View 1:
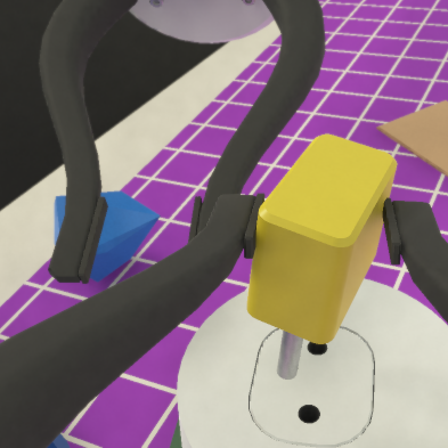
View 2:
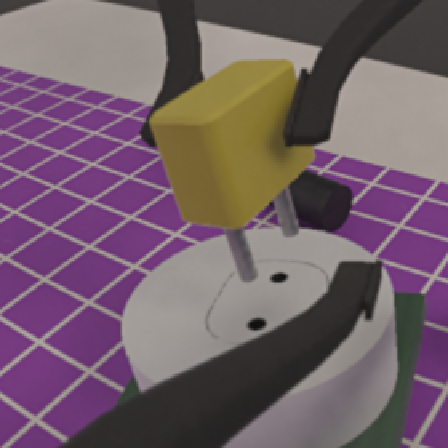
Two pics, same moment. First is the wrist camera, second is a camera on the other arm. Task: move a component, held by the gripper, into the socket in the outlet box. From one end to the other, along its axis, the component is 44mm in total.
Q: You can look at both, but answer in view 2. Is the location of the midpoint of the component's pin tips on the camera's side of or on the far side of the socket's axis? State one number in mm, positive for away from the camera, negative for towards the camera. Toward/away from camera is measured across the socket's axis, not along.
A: 0

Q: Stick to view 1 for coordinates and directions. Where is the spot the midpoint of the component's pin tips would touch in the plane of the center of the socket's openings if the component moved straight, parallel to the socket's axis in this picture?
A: (302, 382)

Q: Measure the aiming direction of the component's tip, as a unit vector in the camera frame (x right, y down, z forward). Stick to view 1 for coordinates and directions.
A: [-0.12, 0.86, 0.49]

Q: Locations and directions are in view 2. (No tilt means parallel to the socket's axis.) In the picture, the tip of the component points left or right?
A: right

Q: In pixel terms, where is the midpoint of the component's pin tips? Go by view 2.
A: (271, 255)

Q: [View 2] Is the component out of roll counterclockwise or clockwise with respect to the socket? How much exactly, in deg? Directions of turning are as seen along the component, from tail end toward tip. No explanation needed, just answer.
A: Clockwise, 16 degrees

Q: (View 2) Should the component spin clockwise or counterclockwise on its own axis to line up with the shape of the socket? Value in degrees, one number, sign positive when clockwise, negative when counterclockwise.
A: -16

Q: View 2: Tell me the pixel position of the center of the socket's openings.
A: (268, 300)

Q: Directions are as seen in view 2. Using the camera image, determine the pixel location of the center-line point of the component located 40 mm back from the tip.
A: (227, 102)

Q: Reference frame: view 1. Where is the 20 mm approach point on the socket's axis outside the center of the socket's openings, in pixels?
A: (315, 315)

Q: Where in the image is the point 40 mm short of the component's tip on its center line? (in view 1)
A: (330, 197)

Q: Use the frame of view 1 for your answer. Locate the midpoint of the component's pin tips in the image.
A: (303, 342)

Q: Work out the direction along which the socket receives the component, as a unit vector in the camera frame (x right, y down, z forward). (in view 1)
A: [0.00, 0.87, 0.49]

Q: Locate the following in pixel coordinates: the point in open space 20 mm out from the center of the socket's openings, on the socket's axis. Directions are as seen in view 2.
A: (256, 233)

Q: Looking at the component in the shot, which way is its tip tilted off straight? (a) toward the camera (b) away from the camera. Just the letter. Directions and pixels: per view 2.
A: a

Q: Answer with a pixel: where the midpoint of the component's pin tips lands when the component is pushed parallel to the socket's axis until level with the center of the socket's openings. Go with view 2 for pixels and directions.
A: (278, 297)

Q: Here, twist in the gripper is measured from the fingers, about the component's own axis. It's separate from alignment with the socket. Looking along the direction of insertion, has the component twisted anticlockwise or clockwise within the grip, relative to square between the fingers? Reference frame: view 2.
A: clockwise

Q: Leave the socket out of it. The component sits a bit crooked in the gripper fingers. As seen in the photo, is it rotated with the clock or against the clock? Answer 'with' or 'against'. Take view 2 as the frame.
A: with

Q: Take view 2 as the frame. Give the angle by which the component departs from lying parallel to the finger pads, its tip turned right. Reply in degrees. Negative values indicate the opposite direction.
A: 7

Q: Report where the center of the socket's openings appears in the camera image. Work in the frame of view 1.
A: (313, 379)

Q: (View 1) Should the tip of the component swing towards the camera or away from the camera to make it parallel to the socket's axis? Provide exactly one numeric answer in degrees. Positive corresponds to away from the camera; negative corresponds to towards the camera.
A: 0

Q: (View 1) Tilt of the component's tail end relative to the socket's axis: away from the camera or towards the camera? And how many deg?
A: 0 degrees

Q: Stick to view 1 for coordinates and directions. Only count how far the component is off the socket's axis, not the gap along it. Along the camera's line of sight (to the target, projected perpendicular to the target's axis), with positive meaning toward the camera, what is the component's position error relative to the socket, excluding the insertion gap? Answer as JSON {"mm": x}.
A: {"mm": 1}

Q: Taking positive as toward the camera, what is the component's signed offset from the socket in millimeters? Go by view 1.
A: +1 mm
